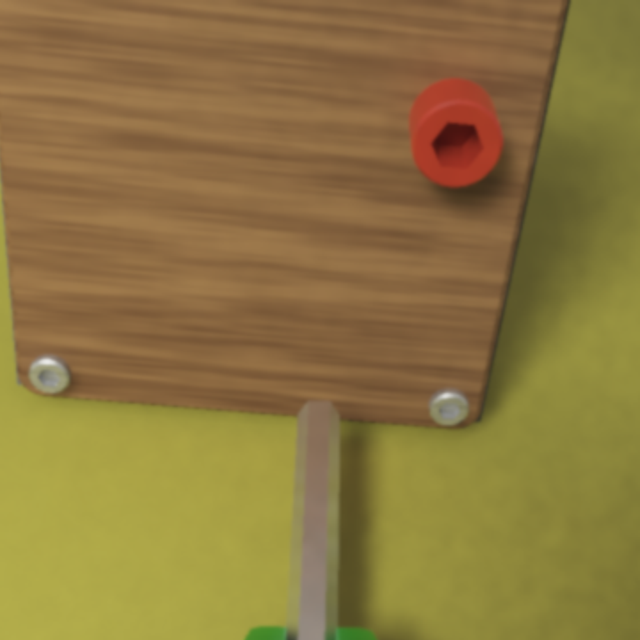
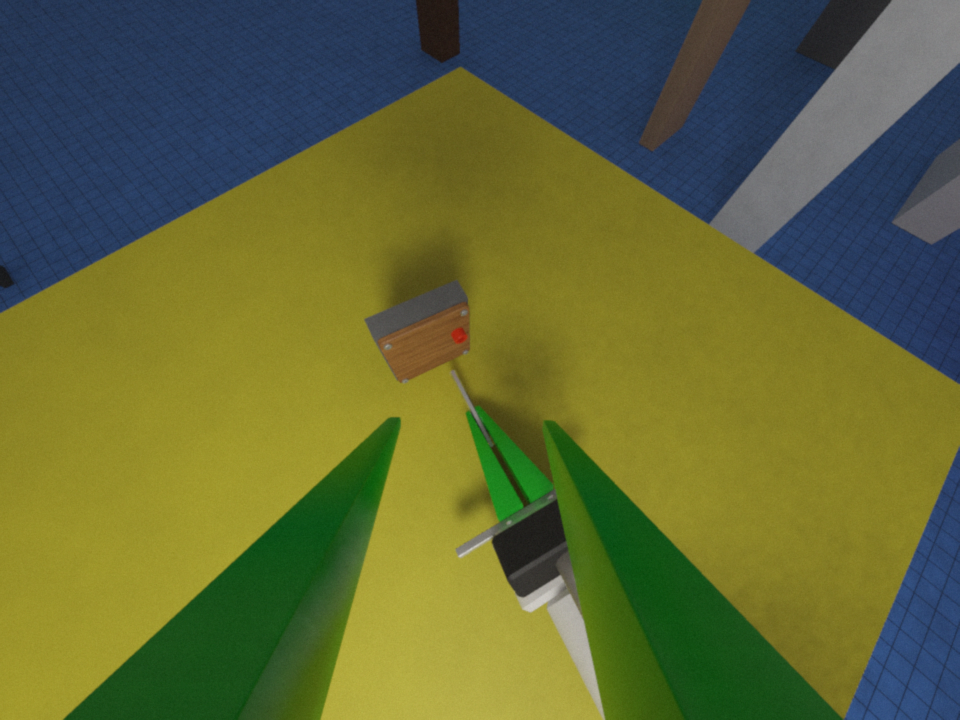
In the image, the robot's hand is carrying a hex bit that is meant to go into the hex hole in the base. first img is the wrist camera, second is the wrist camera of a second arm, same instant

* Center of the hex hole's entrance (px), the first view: (457, 145)
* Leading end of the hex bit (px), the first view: (318, 413)
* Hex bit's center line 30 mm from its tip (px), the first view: (313, 570)
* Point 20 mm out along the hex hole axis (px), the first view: (471, 214)
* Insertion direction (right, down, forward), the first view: [0.00, -0.59, 0.80]
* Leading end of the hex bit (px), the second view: (452, 371)
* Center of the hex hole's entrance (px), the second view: (461, 339)
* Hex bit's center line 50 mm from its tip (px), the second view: (477, 419)
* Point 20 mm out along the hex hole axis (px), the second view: (472, 359)
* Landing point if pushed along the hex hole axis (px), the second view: (448, 365)
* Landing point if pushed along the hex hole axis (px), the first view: (319, 387)
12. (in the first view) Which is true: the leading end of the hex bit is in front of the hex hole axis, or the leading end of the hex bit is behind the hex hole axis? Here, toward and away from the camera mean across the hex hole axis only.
Behind
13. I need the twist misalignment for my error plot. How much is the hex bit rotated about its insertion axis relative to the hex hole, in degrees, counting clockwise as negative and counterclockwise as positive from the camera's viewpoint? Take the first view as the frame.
4°
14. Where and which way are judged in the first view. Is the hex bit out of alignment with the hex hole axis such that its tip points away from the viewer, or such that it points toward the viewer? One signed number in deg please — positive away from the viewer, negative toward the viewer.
-5
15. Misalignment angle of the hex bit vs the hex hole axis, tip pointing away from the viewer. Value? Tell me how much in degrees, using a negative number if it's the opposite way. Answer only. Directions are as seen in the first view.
-5
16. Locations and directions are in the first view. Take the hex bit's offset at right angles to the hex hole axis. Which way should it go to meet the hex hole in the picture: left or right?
Right
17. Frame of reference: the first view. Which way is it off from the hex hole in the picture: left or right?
Left
